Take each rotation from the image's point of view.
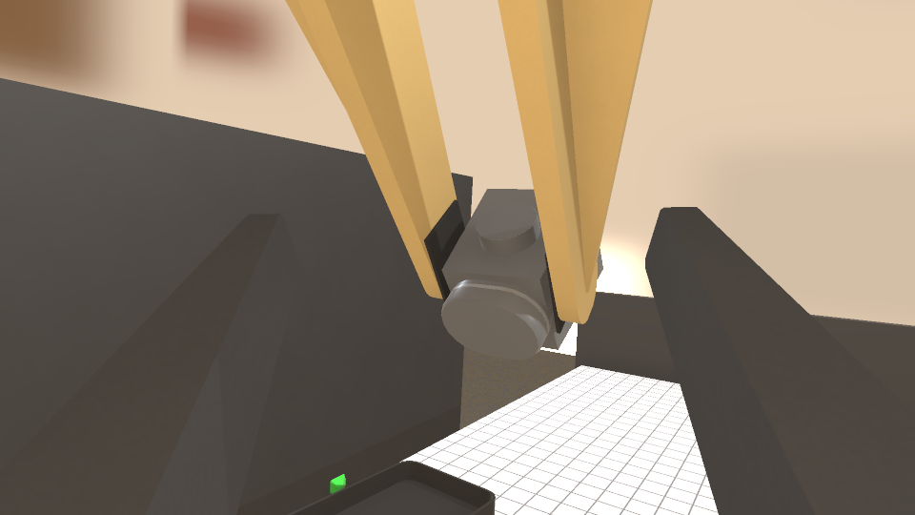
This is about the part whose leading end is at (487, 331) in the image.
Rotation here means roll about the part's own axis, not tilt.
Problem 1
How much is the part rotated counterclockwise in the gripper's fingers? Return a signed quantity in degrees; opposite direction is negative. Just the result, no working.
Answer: 4
